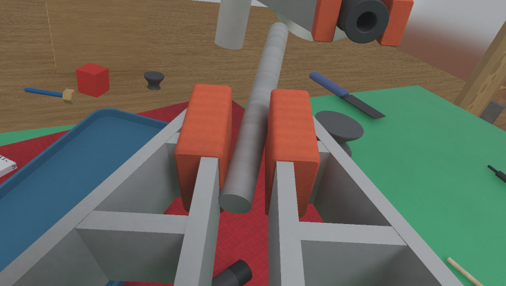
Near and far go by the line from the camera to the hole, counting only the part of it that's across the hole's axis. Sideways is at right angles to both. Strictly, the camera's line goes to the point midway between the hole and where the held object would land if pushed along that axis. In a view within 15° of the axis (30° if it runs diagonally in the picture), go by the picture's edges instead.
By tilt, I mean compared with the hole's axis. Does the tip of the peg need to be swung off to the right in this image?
No.

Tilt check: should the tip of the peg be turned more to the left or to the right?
left

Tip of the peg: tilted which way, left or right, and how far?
12° to the right

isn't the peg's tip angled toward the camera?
yes

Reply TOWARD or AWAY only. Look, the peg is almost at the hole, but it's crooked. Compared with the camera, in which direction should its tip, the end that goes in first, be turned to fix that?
AWAY

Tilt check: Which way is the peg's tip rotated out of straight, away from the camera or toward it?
The tip is rotated 2° toward the camera.

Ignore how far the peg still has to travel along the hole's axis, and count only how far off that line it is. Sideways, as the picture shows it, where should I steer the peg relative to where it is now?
Further right

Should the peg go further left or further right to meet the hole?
right

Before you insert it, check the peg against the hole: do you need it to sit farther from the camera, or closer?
Farther

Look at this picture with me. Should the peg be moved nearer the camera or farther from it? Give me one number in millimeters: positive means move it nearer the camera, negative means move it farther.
-19.9 mm
